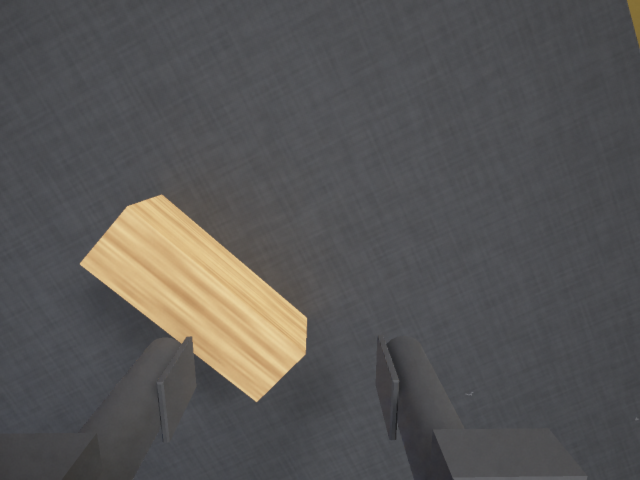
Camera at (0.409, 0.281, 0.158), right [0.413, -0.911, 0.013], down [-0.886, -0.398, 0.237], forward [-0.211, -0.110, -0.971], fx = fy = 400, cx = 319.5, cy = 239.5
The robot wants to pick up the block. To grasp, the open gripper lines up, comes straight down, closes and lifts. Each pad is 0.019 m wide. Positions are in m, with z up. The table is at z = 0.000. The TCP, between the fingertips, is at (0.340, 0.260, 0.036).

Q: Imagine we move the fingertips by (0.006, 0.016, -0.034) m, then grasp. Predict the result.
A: A finger hits the block on the way in.

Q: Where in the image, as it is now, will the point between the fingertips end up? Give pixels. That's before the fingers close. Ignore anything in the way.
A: (261, 291)

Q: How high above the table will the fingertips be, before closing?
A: 0.002 m

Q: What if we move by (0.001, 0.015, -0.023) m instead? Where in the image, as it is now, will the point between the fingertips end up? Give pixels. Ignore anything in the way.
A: (256, 313)

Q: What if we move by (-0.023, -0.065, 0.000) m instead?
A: (424, 477)

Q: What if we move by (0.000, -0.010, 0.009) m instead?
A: (312, 386)
